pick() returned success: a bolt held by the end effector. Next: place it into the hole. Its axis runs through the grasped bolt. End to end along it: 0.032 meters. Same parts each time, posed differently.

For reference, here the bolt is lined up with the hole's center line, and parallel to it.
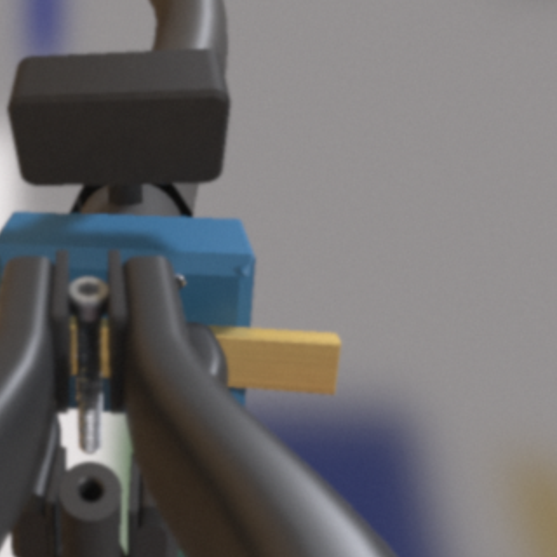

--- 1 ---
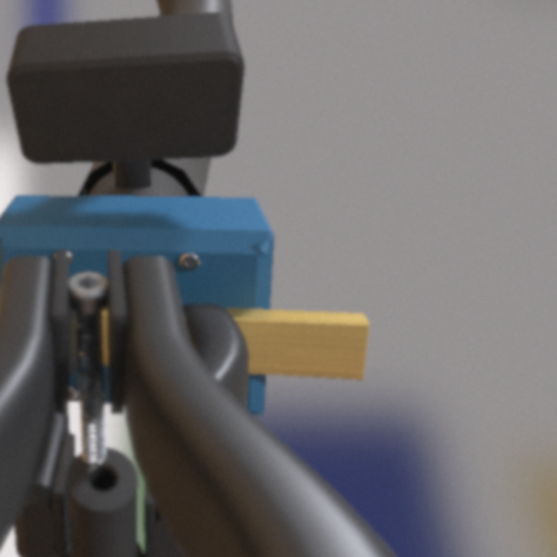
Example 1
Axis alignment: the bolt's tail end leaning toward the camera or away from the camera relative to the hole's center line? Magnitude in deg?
away, 5 deg

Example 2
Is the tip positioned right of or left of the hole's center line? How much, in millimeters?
left, 1.2 mm
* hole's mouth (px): (102, 477)
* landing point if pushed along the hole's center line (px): (93, 456)

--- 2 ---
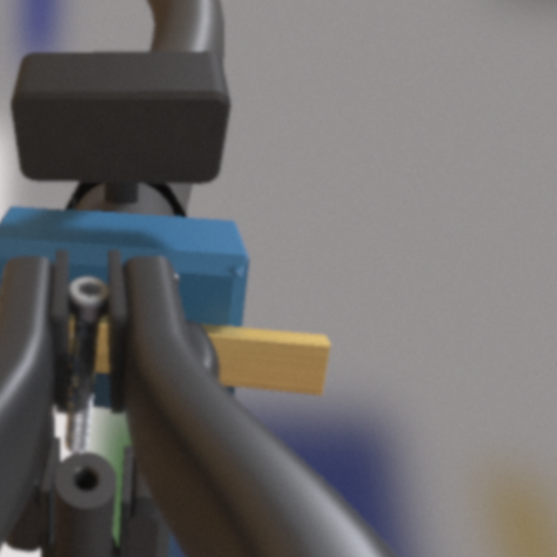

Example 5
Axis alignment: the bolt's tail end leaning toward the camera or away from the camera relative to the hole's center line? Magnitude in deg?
0 deg

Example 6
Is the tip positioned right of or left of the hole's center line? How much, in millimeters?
left, 1.9 mm
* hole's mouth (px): (85, 478)
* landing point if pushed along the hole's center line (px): (74, 489)

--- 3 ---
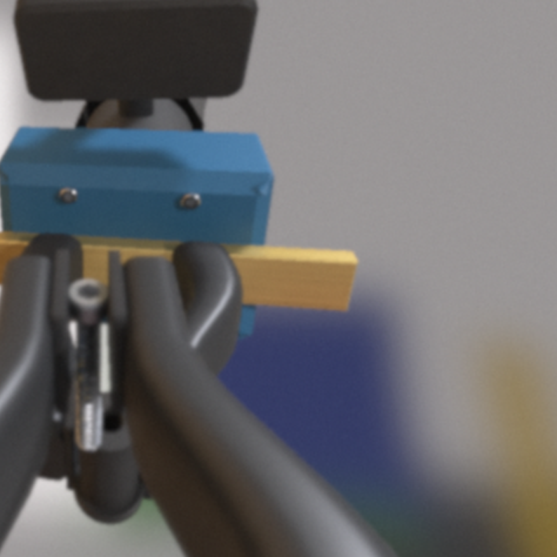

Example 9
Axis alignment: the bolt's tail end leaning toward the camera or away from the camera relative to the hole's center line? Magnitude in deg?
away, 8 deg

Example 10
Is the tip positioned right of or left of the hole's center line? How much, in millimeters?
left, 3.6 mm
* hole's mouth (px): (110, 419)
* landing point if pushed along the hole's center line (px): (88, 443)

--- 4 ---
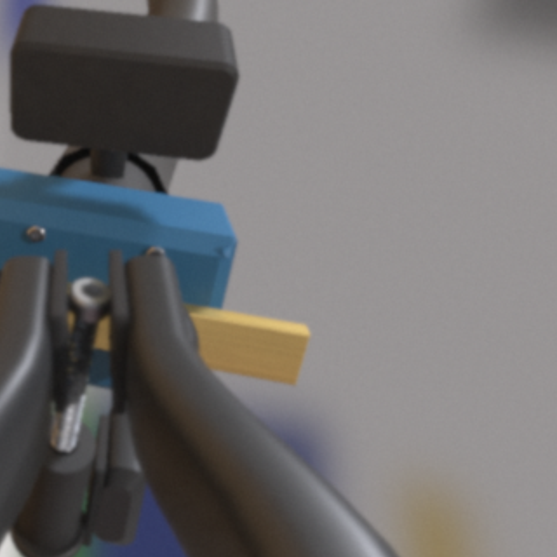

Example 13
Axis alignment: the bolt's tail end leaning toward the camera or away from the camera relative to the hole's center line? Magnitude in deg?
0 deg

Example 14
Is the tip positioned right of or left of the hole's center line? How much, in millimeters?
0.0 mm
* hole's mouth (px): (62, 442)
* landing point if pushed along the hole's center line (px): (63, 442)

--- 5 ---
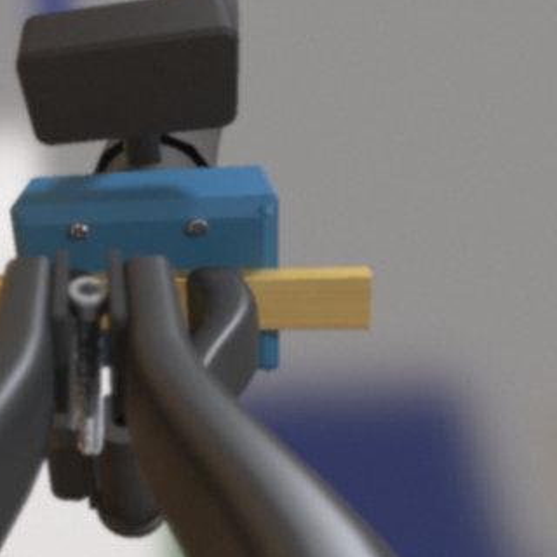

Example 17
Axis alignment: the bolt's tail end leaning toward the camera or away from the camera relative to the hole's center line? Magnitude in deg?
0 deg

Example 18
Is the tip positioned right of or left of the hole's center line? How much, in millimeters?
left, 6.1 mm
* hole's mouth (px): (122, 415)
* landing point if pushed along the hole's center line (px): (90, 446)

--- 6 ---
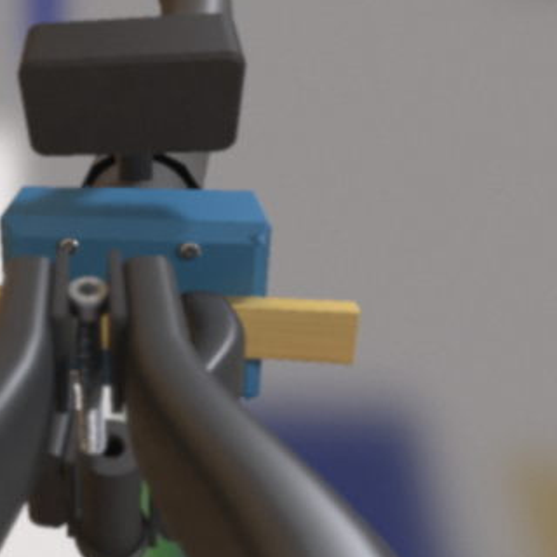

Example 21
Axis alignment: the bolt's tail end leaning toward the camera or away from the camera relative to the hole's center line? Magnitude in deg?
0 deg

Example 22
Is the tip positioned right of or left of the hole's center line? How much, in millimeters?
left, 3.0 mm
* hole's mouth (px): (111, 445)
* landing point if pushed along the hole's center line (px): (93, 452)

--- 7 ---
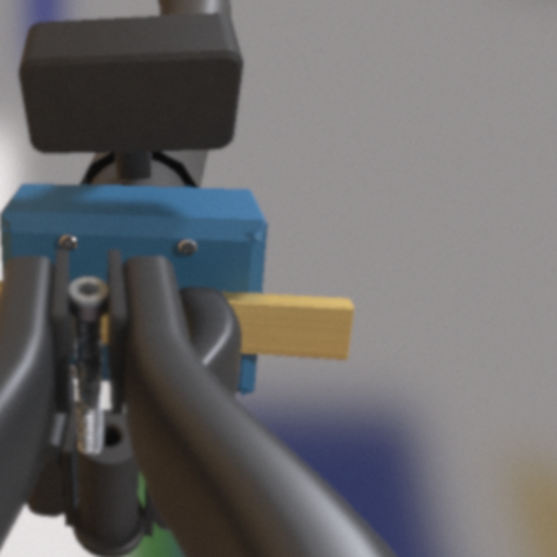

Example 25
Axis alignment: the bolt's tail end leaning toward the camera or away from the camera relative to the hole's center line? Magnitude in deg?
0 deg

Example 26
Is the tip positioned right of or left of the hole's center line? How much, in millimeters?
left, 3.2 mm
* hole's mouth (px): (108, 434)
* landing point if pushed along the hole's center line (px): (90, 453)
